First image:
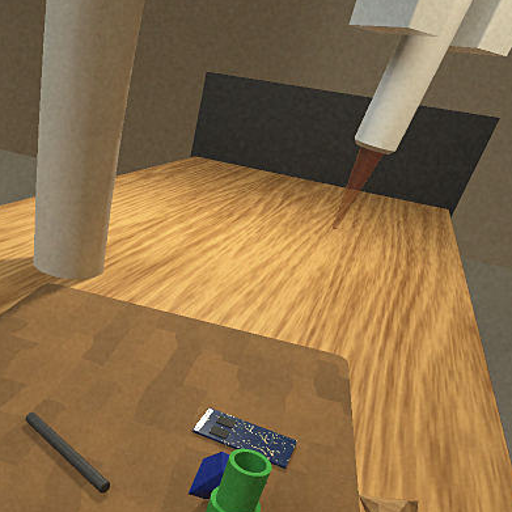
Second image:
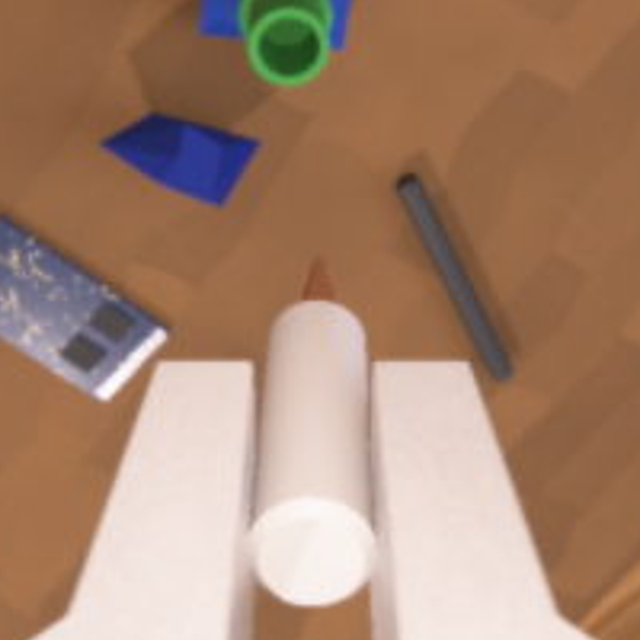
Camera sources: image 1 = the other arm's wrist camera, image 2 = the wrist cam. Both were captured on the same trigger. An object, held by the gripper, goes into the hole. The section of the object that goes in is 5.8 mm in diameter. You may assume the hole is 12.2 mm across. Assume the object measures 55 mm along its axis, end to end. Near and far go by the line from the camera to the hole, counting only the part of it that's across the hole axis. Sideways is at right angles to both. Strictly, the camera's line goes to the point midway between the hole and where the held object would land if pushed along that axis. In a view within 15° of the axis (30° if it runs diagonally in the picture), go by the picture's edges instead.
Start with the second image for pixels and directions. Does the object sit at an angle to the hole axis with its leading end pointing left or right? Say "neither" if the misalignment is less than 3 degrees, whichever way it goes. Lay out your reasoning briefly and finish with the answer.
Leading end at (318, 261)
50 mm back along its center line: (312, 521)
If it were straight, that would be at (355, 559)
The difference has a component of 38.4 px left
At about 12.05 px/mm, that's 38.4 / 12.05 = 3.2 mm
Its back end leans asin(3.2 / 50) = 4° that way, so its leading end points right
So: Right
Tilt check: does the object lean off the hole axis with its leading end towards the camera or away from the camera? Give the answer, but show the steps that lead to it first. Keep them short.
If it were straight, the object would be seen about 30° from end-on
It's seen about 25° from end-on
Its back end leans 30 - 25 = 5° towards the camera, so its leading end points away from the camera
So: Away
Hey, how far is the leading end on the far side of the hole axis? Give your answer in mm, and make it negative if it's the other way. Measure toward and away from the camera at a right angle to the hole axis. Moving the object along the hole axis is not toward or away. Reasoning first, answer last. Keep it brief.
The second image: leading end at (318, 261), hole at (289, 47)
The first image: leading end at (334, 228), hole at (250, 462)
Let g be the gap along the axis, d the offset away from the second image's camera, and s the offset to the right in the second image
s ≈ 0.7 mm
In the second image it looks 27.0 mm out along the axis: 0.32 g + 0.95 d = 27.0
In the first image it looks 68.1 mm out along the axis: 0.82 g + 0.42 d - 0.4 s = 68.1
Solving: g = 83.2 mm, d = 0.4 mm
So: 0.4
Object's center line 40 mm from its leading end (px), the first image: (421, 48)
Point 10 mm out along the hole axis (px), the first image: (258, 440)
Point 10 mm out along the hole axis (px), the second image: (291, 64)
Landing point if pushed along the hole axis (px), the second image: (292, 48)
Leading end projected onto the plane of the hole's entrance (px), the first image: (248, 461)
